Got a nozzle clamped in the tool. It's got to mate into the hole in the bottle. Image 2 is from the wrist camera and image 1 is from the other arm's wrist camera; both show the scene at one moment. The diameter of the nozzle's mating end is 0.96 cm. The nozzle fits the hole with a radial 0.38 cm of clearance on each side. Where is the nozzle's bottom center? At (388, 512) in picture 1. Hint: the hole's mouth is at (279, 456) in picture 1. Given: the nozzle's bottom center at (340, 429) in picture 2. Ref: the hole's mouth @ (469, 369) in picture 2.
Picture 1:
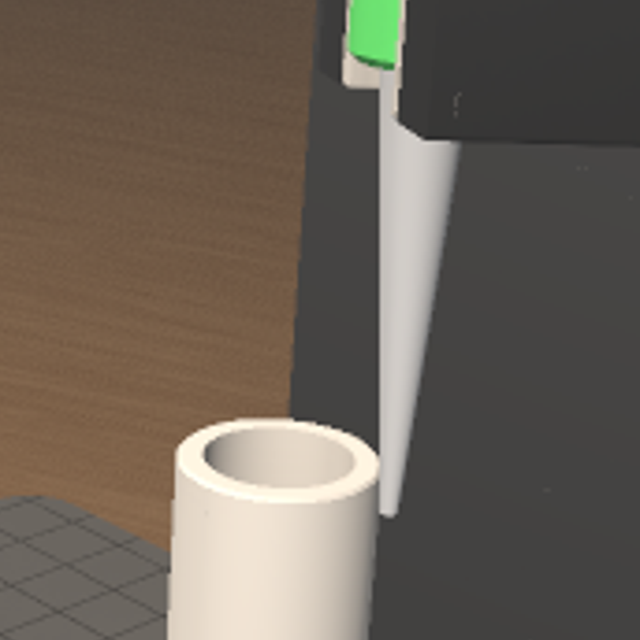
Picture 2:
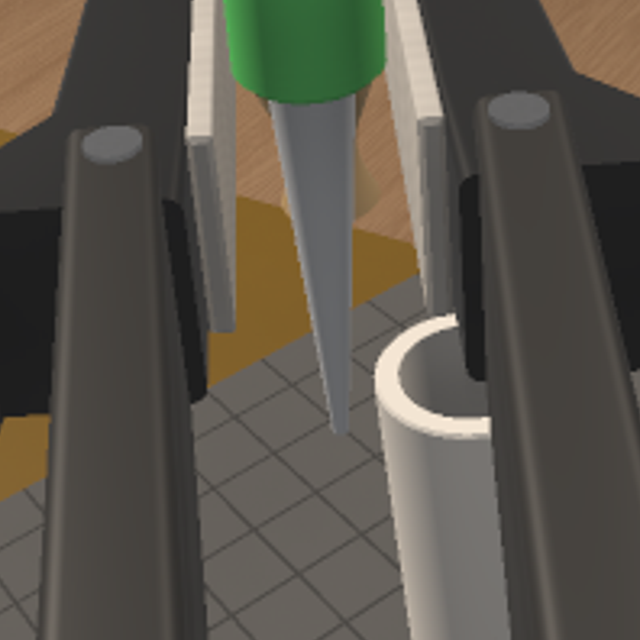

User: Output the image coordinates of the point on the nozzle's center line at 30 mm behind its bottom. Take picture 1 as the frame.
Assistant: (411, 239)
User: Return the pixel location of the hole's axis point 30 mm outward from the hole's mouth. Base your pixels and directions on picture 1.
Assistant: (296, 201)
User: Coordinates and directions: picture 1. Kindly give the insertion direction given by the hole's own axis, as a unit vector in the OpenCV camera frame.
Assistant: [-0.06, 0.95, 0.30]
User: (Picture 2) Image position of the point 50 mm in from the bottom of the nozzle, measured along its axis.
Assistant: (308, 53)
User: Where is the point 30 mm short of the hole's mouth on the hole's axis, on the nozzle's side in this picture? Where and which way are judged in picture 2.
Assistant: (445, 157)
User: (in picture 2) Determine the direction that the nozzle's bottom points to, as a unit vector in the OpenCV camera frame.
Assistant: [0.10, 0.90, 0.43]
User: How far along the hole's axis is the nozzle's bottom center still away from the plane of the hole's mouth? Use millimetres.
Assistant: 0 mm
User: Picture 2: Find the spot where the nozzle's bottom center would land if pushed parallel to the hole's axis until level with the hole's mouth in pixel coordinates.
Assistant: (341, 431)
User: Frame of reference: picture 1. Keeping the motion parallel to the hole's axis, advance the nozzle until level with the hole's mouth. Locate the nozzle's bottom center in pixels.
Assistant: (388, 514)
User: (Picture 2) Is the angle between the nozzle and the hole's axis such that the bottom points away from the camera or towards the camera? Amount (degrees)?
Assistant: Away, 1 deg
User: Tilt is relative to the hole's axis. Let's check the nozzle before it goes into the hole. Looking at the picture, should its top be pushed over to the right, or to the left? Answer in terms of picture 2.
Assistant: Left
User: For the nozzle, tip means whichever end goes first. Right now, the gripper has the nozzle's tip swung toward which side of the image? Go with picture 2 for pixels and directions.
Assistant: Left
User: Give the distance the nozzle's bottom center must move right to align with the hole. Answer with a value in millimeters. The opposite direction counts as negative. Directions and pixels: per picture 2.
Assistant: 16
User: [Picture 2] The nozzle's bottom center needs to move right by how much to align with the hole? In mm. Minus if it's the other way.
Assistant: 16
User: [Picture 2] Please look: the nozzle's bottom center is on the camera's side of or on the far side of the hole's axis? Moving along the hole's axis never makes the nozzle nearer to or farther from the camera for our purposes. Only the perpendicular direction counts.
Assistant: Camera's side
